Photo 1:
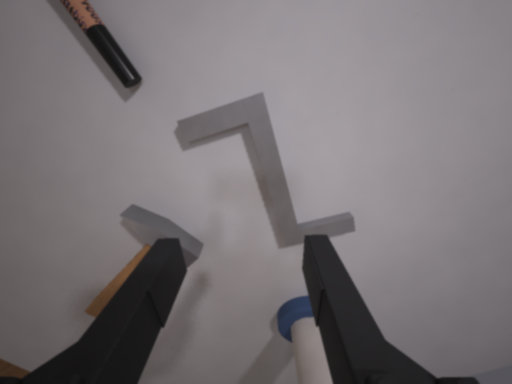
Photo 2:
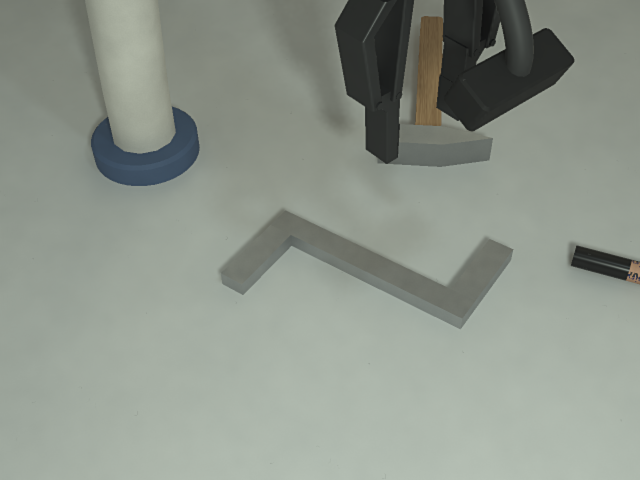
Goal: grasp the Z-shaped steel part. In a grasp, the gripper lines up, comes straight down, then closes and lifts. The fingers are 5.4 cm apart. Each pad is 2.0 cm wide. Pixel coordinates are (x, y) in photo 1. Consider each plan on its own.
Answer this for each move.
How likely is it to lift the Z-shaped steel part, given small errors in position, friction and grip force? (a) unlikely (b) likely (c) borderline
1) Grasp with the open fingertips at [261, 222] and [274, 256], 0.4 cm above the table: a
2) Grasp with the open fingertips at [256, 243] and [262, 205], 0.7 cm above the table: a
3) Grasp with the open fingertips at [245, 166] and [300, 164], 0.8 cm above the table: c
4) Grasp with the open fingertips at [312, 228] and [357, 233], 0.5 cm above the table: a
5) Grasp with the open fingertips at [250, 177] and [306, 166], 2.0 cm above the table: a
